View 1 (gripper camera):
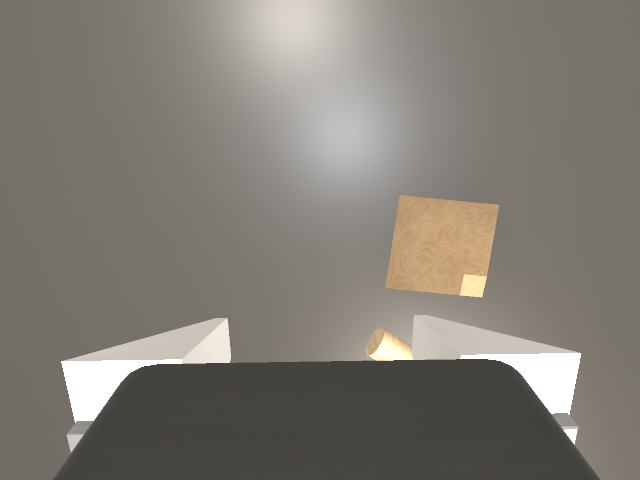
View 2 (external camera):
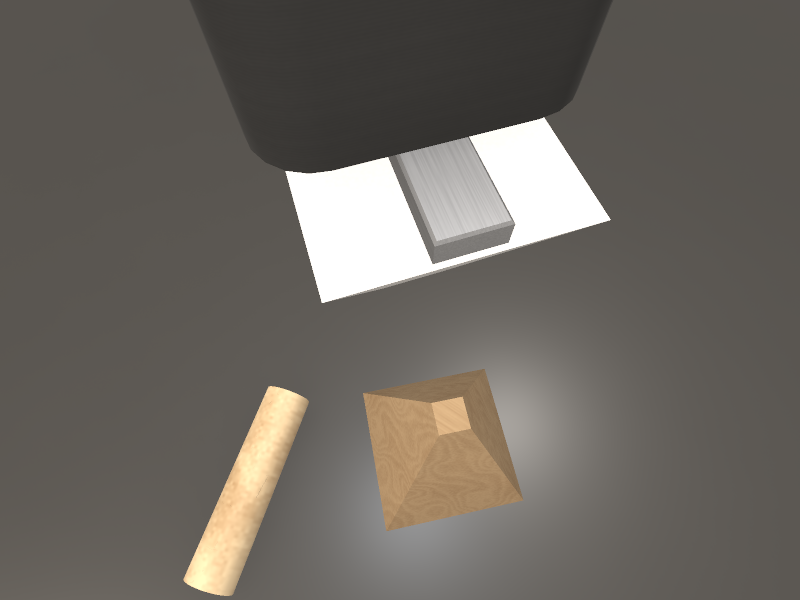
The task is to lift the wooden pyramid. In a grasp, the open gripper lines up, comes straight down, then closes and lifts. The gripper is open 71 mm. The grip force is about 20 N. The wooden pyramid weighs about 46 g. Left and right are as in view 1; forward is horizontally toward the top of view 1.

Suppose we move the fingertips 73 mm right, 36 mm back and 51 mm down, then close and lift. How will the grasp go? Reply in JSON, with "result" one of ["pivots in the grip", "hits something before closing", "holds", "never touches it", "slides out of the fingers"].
{"result": "never touches it"}
